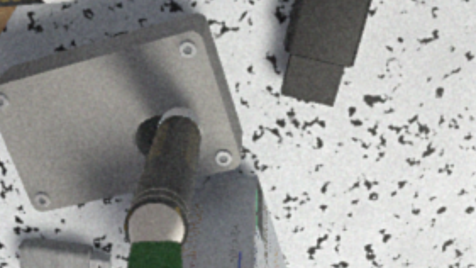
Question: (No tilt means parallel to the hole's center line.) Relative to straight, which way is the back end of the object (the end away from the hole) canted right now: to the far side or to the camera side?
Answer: Camera side

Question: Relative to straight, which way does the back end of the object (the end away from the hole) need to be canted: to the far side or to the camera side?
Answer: Far side

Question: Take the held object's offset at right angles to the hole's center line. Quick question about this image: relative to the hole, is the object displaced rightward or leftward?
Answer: It's displaced rightward.

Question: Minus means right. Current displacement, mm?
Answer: -5.7 mm

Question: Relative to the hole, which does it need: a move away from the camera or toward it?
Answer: away
